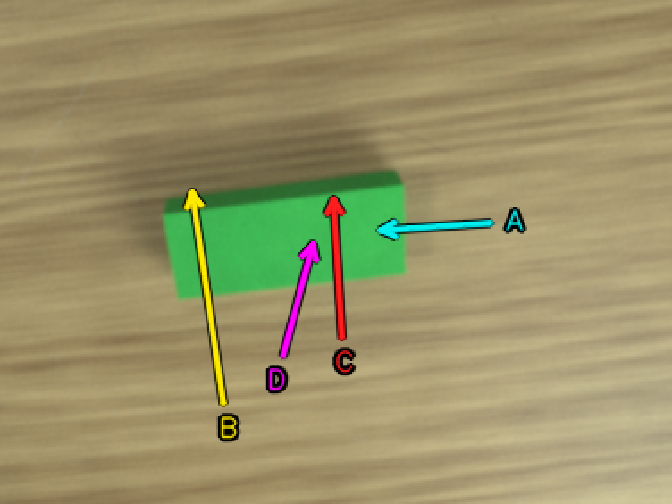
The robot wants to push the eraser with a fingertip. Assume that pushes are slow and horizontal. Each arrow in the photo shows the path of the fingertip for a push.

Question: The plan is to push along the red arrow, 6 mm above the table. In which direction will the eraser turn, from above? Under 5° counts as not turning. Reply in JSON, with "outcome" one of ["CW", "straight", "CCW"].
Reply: {"outcome": "CCW"}
